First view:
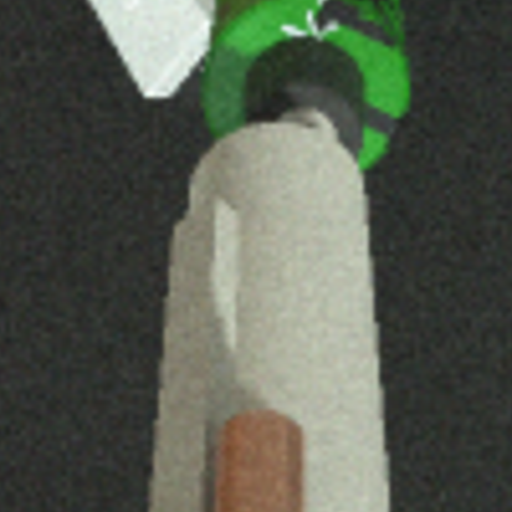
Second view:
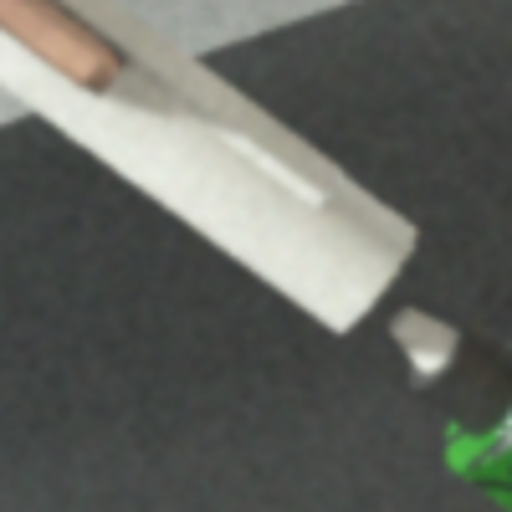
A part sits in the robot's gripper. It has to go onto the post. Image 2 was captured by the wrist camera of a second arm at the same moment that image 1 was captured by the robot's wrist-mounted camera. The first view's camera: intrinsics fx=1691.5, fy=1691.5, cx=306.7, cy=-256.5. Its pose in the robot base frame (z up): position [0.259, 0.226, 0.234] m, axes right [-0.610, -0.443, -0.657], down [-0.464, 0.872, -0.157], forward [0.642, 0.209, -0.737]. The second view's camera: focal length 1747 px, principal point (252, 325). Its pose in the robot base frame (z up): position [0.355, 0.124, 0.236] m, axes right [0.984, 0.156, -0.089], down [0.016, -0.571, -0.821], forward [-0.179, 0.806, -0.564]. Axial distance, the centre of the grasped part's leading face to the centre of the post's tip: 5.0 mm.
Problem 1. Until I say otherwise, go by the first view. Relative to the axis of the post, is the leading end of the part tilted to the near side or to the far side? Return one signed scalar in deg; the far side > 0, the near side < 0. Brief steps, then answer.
Leading end at (277, 193)
20 mm back along its center line: (277, 367)
If it were straight, that would be at (269, 329)
The difference has a component of 39.9 px to the far side
At about 12.36 px/mm, that's 39.9 / 12.36 = 3.2 mm
Its tail end leans asin(3.2 / 20) = 9° that way, so its leading end points to the near side
=> -9
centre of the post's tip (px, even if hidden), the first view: (302, 172)
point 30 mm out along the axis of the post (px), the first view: (296, 378)
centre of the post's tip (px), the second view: (399, 320)
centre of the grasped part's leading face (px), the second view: (378, 282)
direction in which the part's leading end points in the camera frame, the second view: [0.80, 0.59, 0.10]
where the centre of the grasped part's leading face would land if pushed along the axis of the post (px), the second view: (411, 307)
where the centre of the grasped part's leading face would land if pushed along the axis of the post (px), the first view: (278, 165)
